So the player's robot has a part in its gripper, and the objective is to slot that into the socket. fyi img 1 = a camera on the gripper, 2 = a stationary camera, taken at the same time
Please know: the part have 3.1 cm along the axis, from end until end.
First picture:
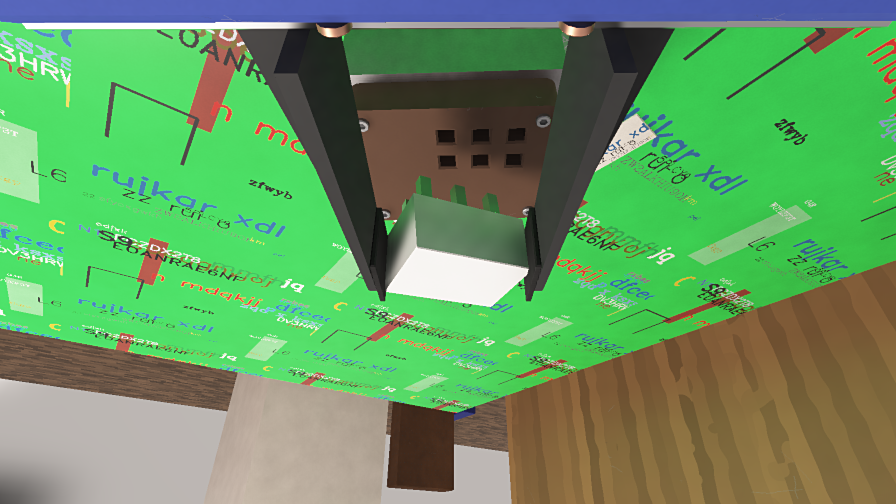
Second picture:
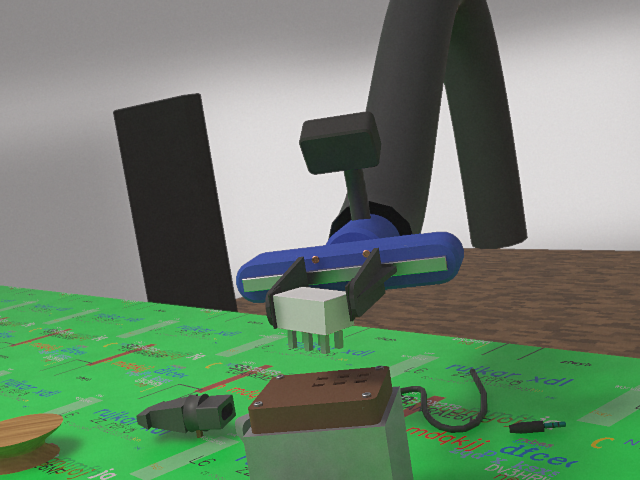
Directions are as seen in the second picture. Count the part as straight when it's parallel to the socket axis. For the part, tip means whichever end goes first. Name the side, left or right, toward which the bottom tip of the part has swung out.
left

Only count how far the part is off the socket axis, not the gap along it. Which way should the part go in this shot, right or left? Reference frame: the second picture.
It should go right.

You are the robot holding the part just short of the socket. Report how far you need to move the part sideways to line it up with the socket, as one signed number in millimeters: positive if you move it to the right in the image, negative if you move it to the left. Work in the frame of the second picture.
+11.6 mm
